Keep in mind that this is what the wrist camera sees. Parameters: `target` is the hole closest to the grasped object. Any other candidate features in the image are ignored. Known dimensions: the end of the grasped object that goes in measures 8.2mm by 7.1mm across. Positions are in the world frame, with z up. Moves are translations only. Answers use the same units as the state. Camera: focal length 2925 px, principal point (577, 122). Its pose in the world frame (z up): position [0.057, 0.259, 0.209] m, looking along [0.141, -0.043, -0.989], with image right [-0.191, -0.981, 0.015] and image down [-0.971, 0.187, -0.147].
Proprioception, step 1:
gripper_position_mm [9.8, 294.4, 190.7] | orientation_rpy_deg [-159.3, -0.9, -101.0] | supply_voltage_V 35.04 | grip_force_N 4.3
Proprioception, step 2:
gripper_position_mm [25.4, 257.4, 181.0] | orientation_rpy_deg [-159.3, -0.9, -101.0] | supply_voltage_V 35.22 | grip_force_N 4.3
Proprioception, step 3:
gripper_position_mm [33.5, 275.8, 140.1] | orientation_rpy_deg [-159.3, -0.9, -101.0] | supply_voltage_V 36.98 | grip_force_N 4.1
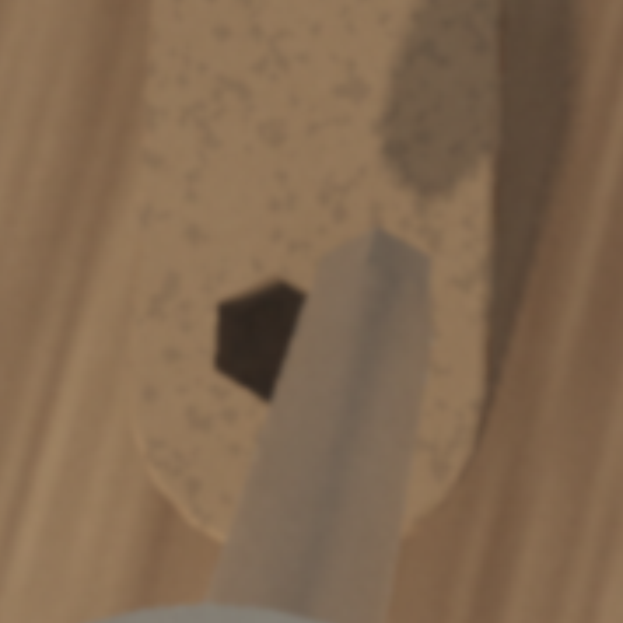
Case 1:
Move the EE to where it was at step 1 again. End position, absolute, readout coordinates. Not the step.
[9.8, 294.4, 190.7]
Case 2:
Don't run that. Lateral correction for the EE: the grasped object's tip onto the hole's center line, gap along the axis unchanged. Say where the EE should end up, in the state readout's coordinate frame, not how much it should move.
[32.1, 283.5, 140.1]
